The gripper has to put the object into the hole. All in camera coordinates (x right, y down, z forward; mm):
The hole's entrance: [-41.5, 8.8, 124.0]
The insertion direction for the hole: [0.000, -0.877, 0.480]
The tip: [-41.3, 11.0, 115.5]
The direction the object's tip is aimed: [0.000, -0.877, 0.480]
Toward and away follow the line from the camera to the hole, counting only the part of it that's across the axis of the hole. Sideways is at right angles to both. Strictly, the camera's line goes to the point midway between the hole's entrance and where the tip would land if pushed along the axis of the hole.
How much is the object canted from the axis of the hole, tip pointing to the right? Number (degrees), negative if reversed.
0
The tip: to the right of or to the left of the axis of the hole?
Left
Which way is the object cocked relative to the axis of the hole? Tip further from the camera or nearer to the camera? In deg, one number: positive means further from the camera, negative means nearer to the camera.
0
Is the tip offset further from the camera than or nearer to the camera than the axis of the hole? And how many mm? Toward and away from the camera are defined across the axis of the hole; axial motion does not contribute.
Nearer, 6.1 mm
